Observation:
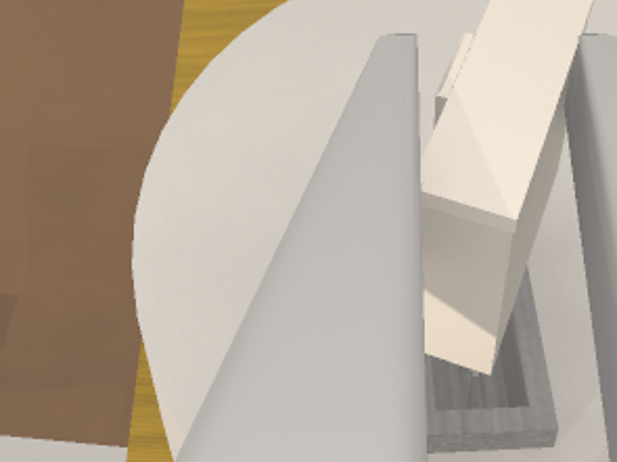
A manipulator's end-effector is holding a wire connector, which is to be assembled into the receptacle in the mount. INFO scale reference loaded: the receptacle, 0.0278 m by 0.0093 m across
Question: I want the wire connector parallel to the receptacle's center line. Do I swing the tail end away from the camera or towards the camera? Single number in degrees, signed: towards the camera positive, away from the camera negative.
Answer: -6.5

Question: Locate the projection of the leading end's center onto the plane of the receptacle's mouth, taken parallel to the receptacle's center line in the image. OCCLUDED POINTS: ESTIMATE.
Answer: [487, 267]

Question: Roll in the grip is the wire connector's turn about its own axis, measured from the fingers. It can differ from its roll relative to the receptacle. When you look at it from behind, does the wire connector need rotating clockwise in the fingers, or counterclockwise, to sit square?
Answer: counterclockwise

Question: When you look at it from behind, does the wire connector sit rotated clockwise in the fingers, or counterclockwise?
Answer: clockwise

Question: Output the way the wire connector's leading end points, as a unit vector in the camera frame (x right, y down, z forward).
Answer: [0.00, 0.66, 0.75]

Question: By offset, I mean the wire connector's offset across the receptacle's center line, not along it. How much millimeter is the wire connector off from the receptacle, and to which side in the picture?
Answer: 1.9 mm to the right

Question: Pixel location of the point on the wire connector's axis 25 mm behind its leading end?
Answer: [507, 110]

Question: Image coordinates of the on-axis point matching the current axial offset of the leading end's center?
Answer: [468, 278]

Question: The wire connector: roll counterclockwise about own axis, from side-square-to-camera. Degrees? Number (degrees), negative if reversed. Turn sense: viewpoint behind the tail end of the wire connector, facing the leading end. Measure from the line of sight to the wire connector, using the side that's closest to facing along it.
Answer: -10.5

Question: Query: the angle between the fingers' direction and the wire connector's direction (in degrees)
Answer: 90.0 deg

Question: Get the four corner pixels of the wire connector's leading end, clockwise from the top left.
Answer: [487, 150], [557, 170], [490, 376], [410, 349]

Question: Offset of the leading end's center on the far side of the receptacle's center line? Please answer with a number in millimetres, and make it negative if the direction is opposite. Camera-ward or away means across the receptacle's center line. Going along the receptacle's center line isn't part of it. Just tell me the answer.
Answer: 3.6

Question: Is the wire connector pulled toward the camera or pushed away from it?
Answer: pushed

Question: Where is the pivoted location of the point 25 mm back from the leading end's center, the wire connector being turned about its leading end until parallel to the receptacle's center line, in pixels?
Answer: [510, 88]

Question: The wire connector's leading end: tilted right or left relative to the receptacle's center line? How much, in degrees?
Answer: right, 0.1 deg

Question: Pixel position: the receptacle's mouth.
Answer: [466, 292]

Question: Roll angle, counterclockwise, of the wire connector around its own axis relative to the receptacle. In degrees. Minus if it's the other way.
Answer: -23.7

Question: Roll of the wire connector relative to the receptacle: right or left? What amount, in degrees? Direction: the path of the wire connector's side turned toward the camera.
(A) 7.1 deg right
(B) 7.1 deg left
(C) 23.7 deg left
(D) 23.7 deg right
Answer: C

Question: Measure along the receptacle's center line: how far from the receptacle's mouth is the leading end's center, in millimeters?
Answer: 2.4 mm

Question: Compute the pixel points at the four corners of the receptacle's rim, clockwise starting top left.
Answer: [414, 195], [492, 192], [529, 406], [435, 410]
